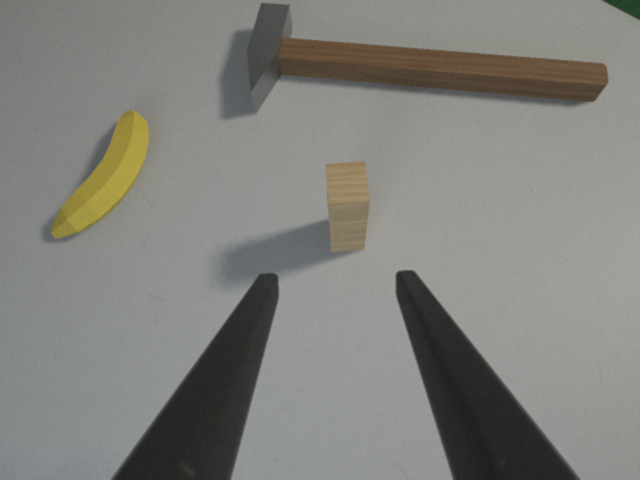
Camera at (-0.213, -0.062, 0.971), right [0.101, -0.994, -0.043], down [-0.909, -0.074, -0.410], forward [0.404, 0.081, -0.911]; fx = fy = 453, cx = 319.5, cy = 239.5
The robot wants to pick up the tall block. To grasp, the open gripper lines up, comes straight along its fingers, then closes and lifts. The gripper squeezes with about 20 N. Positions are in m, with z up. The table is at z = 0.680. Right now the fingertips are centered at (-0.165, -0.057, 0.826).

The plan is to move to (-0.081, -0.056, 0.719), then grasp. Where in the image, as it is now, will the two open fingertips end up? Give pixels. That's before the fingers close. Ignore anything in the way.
(317, 213) and (380, 211)

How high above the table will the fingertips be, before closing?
0.039 m

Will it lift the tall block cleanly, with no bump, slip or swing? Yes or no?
Yes

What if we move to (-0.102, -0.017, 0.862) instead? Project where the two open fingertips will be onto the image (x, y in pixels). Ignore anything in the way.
(172, 58) and (291, 53)

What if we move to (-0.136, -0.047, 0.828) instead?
(262, 207) and (370, 204)

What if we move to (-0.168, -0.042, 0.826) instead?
(234, 293) and (351, 290)

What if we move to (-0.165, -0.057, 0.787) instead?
(290, 315) and (385, 314)
